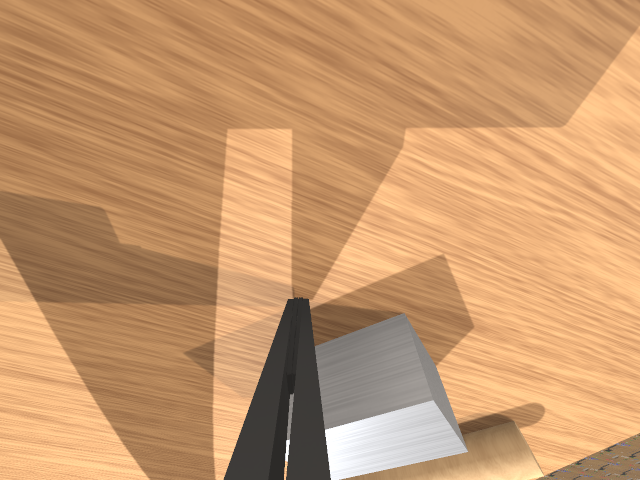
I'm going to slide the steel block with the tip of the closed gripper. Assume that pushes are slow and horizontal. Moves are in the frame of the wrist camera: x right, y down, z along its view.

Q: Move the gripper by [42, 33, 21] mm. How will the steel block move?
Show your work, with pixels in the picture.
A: The push goes from [299, 307] to [381, 359].
In the picture, it goes mostly right.
The center of mass is at [361, 401]. Projected to the push's height, it's at [357, 372].
The push's line passes above the center of mass.
Pushing right, above the center of mass, turns it clockwise.
Answer: It slides, and turns clockwise by about 35° (seen from above).

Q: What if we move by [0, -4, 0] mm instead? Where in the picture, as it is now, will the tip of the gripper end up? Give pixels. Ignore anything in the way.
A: [299, 297]

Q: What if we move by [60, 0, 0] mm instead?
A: [429, 307]
